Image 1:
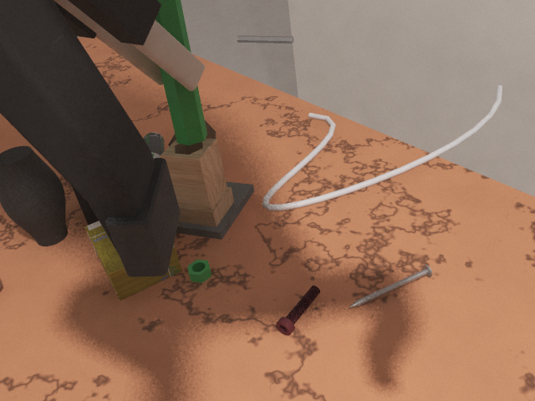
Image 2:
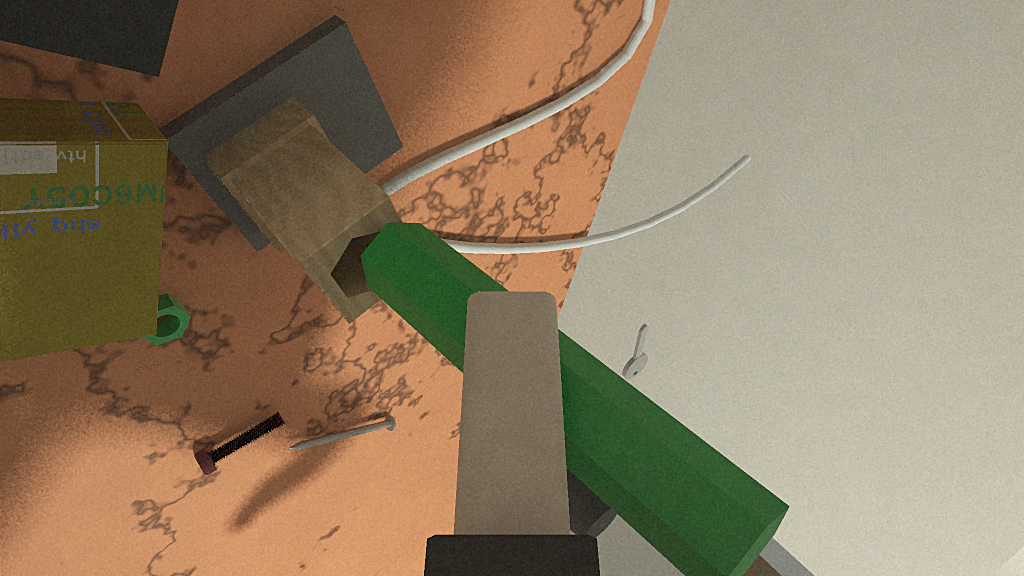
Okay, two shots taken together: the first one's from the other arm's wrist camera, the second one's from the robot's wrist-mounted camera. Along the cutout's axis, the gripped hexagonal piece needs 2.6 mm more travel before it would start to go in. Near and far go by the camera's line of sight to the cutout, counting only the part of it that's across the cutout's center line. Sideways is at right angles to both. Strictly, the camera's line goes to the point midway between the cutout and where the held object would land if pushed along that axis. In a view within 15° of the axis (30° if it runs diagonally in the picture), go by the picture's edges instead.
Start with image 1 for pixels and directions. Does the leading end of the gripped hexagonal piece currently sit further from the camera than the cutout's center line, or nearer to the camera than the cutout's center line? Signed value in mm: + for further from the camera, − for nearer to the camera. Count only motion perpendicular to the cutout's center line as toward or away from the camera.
+5
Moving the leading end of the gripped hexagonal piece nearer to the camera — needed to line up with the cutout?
Yes
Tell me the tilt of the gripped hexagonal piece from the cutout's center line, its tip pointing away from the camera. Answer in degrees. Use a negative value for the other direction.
-3.6
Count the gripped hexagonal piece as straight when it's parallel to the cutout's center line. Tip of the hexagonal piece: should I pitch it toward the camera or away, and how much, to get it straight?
Away, 3.6°
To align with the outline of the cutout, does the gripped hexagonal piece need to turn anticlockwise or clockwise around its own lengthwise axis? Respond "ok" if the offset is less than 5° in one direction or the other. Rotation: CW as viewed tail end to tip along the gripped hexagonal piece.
Anticlockwise
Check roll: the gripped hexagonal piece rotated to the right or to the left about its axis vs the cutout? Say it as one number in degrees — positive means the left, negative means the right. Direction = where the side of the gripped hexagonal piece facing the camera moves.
+14.8
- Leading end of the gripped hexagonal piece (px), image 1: (192, 138)
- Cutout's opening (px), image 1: (188, 146)
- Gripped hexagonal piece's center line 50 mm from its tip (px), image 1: (175, 62)
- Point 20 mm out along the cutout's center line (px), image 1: (181, 118)
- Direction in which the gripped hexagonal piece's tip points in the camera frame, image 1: [0.12, 0.85, 0.52]
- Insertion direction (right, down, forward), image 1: [0.13, 0.81, 0.57]
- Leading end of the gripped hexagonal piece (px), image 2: (393, 254)
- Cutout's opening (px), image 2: (368, 263)
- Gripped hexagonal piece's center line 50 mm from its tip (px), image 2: (531, 369)
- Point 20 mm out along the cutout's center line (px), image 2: (412, 310)
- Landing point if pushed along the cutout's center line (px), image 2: (388, 249)
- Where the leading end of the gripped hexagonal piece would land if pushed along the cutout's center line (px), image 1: (193, 142)
